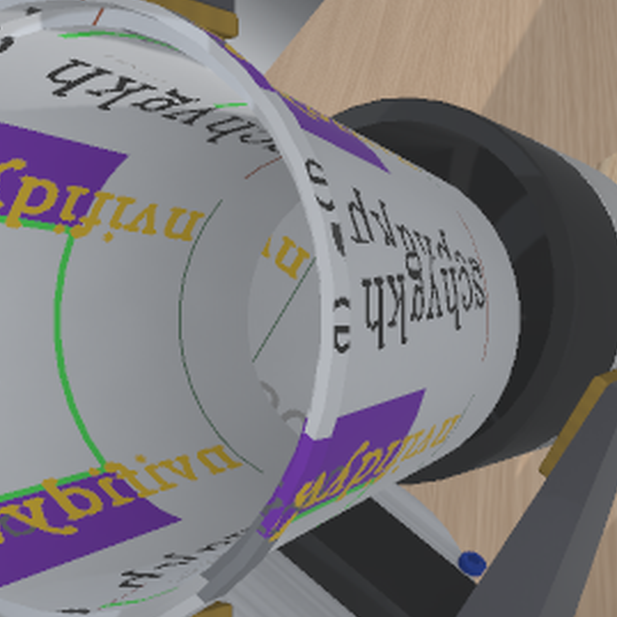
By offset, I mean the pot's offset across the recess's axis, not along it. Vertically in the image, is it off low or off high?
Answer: Low

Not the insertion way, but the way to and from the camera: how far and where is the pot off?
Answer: 1.0 mm too far from the camera
